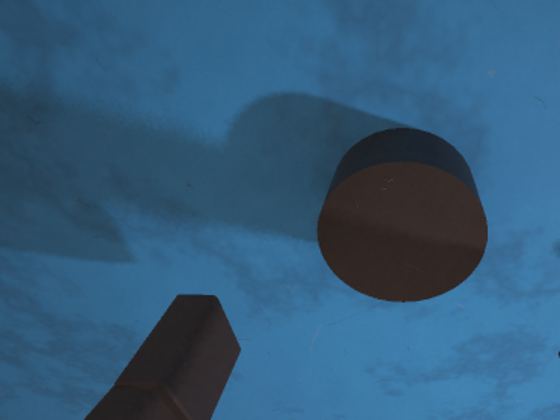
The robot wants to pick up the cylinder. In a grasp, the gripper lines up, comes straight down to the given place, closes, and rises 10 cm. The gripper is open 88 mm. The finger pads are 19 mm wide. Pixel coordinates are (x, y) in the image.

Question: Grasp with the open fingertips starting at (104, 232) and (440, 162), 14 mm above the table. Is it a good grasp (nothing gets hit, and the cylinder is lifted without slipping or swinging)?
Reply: No
